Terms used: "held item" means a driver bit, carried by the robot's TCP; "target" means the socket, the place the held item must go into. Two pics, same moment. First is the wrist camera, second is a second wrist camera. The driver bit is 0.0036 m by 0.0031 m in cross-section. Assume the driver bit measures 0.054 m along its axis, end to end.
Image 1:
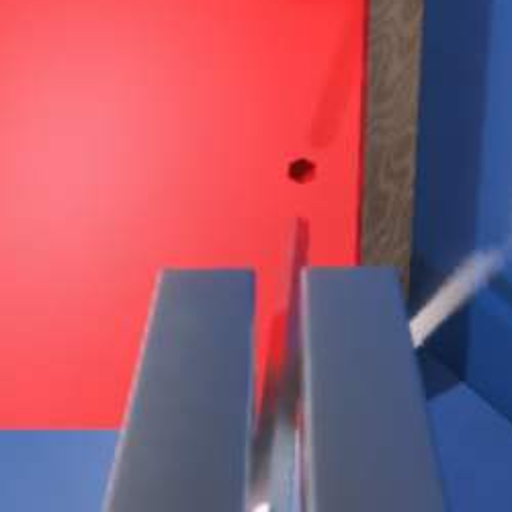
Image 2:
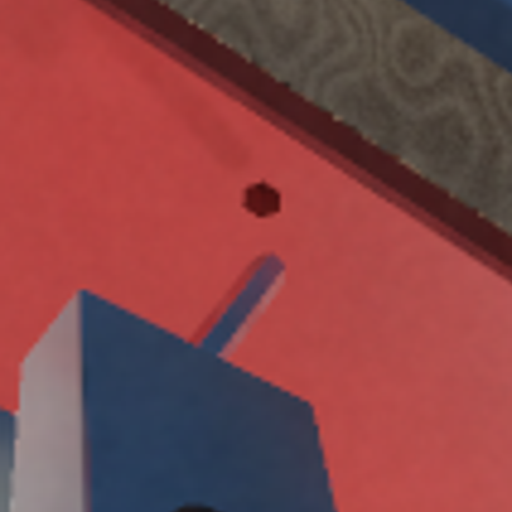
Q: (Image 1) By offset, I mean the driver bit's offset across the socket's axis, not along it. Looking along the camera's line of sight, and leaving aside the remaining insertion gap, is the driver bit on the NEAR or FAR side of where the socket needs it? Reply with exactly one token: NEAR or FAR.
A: FAR

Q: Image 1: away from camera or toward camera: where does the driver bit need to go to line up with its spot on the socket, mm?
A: toward camera, 2 mm

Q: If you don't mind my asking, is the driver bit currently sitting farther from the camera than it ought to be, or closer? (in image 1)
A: farther

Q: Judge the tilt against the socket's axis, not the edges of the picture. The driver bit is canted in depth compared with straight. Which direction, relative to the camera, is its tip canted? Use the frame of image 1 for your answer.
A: Away from the camera

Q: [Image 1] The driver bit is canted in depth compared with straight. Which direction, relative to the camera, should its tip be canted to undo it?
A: Toward the camera

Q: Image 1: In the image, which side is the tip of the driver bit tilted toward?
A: Right
